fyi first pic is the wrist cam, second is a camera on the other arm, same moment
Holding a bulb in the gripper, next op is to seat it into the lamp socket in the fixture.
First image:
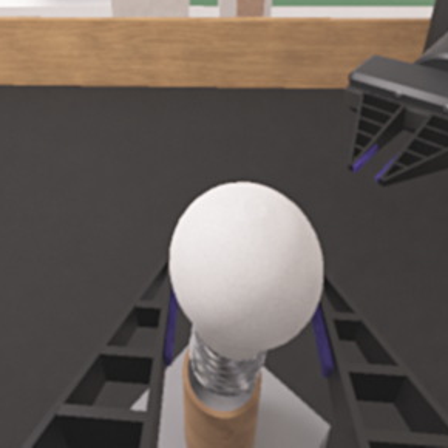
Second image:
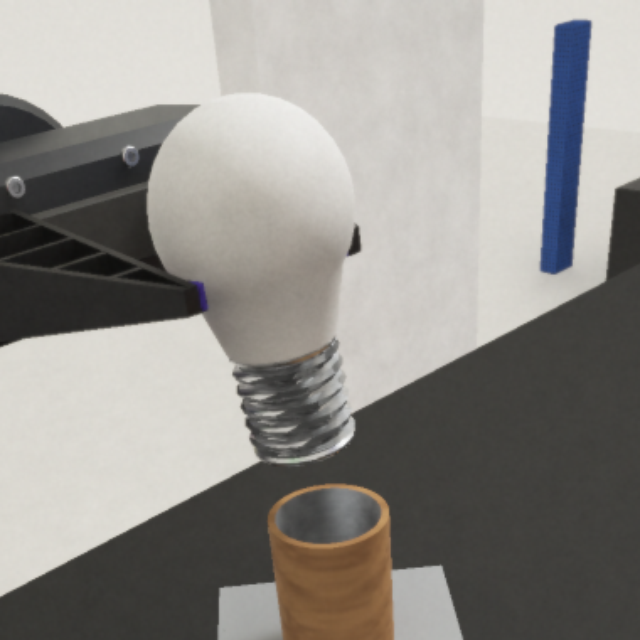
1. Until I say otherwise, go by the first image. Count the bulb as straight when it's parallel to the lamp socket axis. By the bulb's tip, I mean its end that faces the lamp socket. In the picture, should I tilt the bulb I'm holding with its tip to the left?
No
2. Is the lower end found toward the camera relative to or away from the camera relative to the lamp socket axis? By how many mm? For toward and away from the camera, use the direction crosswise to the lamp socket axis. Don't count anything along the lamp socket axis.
5.5 mm toward
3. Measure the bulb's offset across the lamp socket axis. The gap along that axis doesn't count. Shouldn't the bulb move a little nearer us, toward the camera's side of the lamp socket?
No
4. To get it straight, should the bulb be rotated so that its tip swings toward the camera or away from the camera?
Toward the camera
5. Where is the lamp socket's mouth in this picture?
[221, 370]
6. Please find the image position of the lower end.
[224, 356]
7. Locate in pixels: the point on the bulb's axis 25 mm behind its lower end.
[233, 316]
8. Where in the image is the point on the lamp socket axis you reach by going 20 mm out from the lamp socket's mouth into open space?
[223, 337]
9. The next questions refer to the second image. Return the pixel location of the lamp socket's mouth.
[328, 514]
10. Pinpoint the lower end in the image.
[304, 442]
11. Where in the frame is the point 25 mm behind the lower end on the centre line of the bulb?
[282, 343]
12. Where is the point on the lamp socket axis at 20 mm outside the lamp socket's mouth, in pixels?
[322, 442]
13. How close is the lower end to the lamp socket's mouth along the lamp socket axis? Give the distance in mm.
18.5 mm
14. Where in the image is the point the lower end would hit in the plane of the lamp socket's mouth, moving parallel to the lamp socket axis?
[311, 508]
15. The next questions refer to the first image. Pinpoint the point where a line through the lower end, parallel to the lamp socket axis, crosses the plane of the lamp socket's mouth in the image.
[223, 386]
